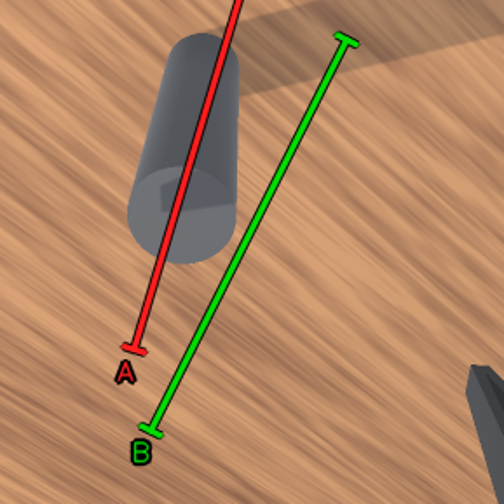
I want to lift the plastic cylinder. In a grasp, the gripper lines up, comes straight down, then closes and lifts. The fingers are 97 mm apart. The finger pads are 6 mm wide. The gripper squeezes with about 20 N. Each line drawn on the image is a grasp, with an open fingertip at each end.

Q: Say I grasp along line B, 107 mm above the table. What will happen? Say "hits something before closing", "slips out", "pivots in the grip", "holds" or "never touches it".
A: never touches it
